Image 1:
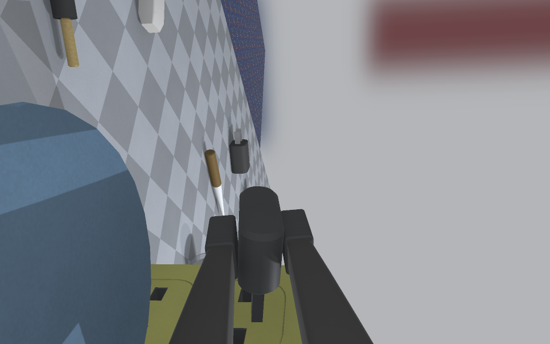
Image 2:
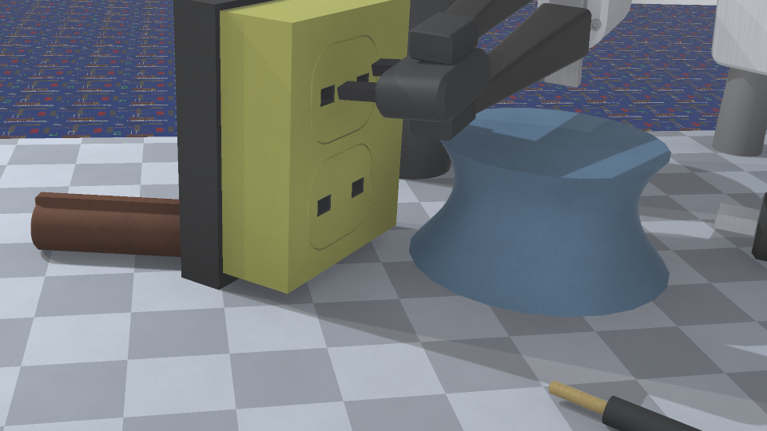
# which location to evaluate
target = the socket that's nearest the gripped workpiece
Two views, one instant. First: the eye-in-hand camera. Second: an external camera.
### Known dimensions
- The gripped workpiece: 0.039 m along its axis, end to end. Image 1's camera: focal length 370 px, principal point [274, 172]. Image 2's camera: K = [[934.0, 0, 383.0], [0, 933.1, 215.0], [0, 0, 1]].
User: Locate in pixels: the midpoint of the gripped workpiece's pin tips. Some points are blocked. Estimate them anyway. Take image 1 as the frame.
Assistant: [255, 295]

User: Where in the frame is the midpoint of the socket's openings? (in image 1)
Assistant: [242, 314]

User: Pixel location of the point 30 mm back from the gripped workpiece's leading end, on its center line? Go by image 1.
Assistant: [259, 229]

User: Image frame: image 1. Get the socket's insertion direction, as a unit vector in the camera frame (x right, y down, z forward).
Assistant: [0.05, 0.92, 0.38]

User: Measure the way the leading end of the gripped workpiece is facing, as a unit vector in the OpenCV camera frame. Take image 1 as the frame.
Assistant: [-0.06, 0.92, 0.39]

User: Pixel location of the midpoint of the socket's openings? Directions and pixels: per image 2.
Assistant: [345, 89]

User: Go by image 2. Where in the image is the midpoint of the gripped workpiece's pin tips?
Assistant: [359, 78]

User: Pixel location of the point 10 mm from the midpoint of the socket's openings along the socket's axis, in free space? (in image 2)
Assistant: [371, 94]

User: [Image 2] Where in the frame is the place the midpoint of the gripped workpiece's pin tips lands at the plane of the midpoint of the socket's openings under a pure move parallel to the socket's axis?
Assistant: [341, 74]

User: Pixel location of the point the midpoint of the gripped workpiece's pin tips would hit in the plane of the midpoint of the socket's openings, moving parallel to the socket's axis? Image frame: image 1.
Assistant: [256, 309]

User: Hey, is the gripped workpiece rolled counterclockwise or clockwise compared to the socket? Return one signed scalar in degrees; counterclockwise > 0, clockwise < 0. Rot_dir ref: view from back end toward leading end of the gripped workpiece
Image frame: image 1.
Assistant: 9

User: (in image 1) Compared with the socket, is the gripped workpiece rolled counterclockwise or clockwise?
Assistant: Counterclockwise

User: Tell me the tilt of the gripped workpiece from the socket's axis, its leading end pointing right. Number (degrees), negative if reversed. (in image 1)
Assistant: -6

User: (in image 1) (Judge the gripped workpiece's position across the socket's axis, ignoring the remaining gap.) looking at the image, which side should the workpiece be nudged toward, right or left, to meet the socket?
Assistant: left

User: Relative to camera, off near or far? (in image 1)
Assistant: Far

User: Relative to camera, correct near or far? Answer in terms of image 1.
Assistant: Near

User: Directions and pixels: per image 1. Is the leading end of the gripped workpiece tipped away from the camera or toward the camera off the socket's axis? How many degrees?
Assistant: Away, 2°

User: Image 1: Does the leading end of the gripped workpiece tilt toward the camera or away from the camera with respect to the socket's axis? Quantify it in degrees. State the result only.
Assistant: Away, 2°

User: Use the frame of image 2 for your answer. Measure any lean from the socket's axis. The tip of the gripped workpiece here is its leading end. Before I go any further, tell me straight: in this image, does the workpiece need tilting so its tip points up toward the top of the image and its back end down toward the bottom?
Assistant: Yes

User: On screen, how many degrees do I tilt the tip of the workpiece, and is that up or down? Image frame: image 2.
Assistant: 6°, up
